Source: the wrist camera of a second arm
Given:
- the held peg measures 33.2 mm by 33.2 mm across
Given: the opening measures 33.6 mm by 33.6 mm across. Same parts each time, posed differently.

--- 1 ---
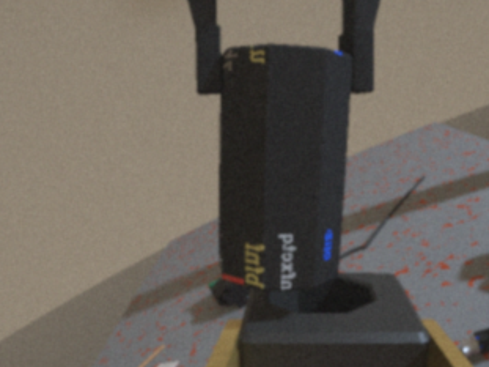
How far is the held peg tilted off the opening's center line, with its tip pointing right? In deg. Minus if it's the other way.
-3
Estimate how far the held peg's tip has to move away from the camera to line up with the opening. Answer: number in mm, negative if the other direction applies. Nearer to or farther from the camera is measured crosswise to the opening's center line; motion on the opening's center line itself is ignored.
10

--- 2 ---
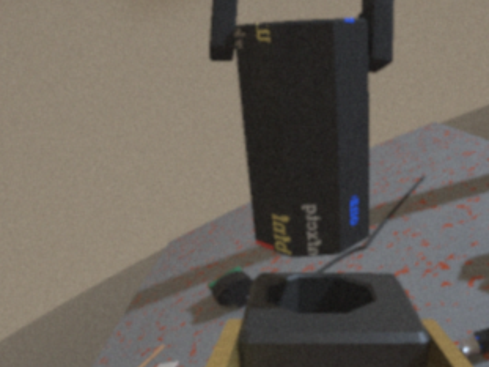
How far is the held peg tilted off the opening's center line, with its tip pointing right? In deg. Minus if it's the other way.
3
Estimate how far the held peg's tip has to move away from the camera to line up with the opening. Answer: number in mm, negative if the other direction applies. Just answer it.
1

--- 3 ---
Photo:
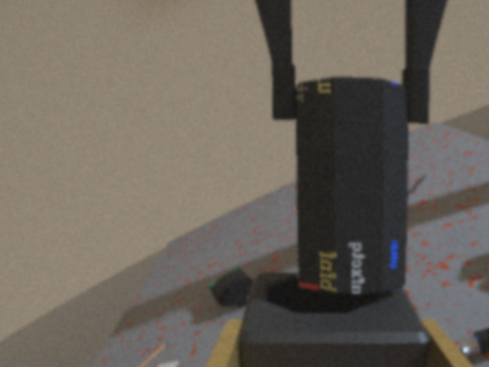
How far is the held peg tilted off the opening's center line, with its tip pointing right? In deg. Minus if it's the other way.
1
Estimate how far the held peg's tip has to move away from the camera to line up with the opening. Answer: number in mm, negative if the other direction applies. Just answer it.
-3
